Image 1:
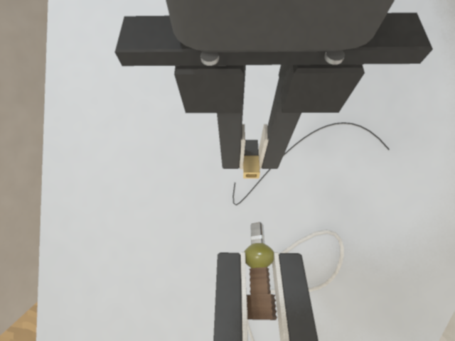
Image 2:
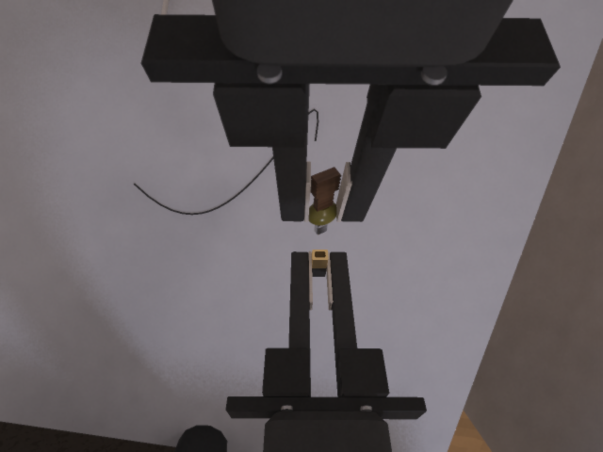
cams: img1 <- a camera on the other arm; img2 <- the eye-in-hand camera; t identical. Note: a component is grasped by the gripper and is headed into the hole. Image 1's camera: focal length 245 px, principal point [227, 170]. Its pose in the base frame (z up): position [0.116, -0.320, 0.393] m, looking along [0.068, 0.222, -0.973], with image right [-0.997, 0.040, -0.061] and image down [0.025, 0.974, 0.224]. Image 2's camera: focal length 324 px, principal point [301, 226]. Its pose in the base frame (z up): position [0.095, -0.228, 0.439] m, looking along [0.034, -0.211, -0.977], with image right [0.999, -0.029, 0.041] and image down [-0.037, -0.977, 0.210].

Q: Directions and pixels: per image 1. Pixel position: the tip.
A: [256, 223]

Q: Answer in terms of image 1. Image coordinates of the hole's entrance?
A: [251, 175]

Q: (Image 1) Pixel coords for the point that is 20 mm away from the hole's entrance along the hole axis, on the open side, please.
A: [252, 208]

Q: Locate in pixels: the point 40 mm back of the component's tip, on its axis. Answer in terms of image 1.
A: [261, 315]

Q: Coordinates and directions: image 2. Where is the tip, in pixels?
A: [320, 230]

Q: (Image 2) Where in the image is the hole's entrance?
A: [320, 254]

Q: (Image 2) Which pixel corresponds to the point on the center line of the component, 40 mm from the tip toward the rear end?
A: [325, 177]

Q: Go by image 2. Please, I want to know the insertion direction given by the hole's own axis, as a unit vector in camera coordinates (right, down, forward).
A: [-0.01, 0.56, 0.83]

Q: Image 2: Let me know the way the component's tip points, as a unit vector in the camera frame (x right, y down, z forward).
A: [-0.01, 0.56, 0.83]

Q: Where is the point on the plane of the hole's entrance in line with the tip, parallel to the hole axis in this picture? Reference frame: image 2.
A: [317, 257]

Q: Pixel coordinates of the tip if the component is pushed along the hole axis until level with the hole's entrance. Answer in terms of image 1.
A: [254, 173]

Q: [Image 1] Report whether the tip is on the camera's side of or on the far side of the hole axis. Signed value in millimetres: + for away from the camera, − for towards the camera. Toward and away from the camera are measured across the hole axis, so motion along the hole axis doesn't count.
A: -1.9

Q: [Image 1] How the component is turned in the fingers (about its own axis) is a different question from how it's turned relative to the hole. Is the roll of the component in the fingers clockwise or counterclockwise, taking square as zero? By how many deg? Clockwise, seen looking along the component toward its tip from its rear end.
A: counterclockwise, 28.2°

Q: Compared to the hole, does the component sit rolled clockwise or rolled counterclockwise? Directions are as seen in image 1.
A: counterclockwise

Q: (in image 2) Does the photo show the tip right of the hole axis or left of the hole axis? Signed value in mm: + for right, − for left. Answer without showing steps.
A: -1.2

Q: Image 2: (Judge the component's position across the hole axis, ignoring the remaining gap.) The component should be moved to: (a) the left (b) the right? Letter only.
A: b
